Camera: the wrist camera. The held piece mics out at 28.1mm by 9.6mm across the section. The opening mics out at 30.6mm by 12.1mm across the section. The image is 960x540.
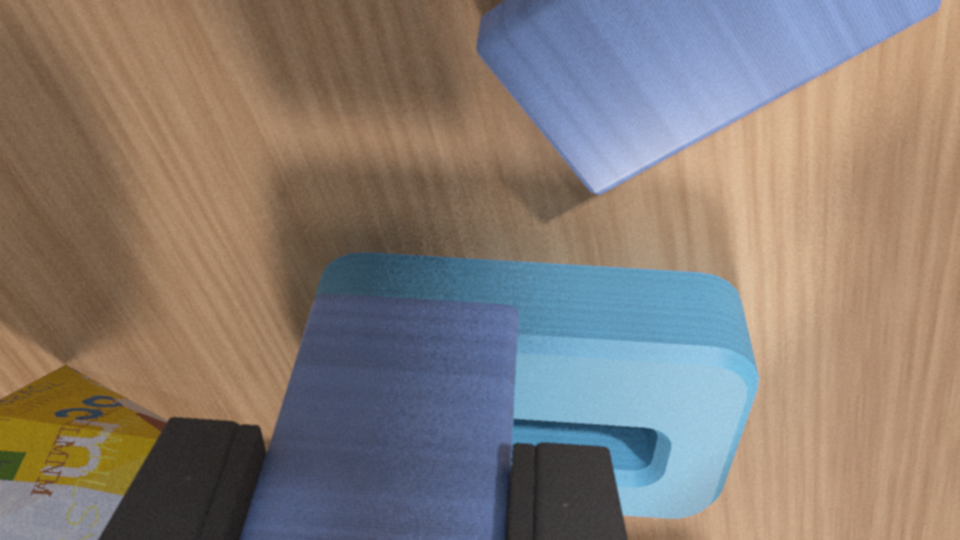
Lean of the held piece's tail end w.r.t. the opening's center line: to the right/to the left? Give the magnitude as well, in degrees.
0°
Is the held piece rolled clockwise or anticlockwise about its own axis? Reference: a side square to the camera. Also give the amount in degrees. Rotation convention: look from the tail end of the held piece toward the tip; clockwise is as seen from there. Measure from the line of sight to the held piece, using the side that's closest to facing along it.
Anticlockwise, 9°
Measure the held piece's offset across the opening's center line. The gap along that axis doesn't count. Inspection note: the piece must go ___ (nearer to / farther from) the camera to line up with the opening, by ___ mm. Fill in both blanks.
Farther from, 30.5 mm
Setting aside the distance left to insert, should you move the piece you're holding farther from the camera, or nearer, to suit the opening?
Farther
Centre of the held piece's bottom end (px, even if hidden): (417, 320)
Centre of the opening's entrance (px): (561, 453)
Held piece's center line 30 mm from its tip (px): (384, 505)
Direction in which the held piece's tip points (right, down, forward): [0.07, -0.66, 0.75]
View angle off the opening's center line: 53°
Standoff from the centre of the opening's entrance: 2.5 mm
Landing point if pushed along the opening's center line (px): (419, 307)
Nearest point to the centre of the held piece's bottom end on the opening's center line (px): (561, 465)
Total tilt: 0°
